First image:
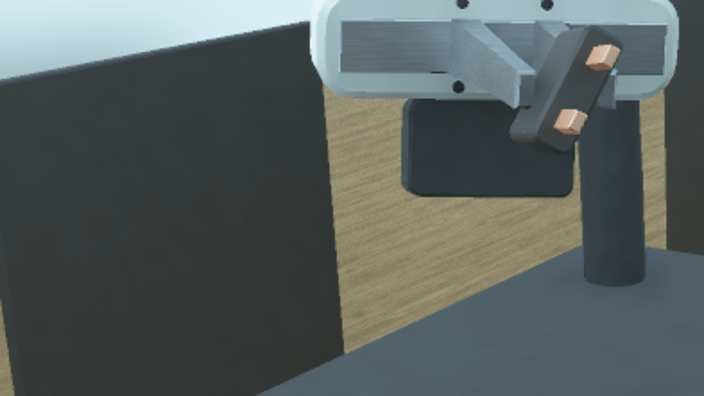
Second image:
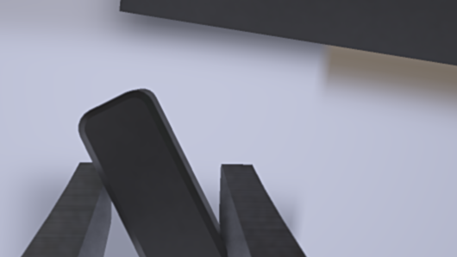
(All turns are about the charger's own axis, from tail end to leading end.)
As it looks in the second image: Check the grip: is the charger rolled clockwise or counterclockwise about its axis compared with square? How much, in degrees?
27° counterclockwise
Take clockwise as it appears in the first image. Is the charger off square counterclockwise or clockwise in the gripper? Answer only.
Clockwise
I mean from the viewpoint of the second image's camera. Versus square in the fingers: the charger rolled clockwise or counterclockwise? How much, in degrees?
27° counterclockwise
